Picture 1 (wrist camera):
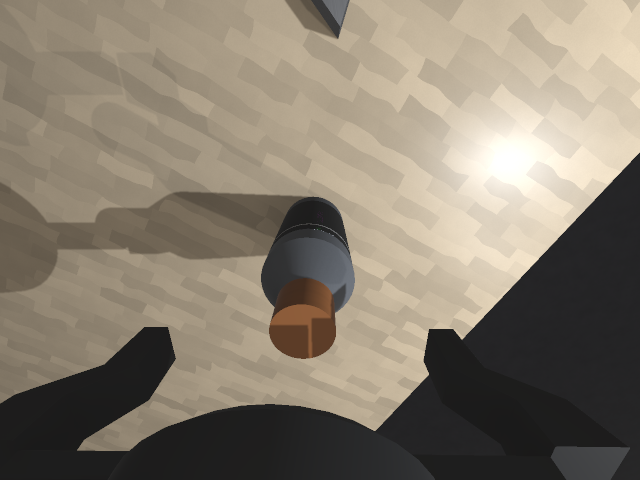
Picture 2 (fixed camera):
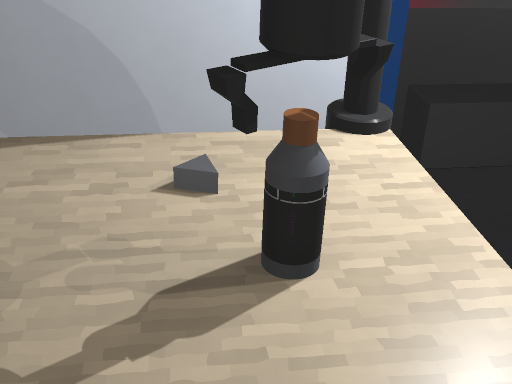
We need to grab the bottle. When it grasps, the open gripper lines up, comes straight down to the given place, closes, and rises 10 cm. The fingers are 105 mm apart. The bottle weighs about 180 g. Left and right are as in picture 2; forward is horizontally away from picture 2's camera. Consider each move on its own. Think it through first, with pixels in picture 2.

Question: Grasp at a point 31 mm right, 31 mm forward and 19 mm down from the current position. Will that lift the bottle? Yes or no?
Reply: Open fingertips: (289, 135) and (378, 109)
Their height above the table: 125 mm
Way in: a finger hits the bottle at (283, 113).
Answer: No

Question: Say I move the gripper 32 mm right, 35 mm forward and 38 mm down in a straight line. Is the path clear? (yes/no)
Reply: Path of the gripper's tip: (303, 113) to (334, 140)
Height above the table: 144 mm to 106 mm
After 49 mm, a finger hits the bottle at (283, 151).
Answer: no
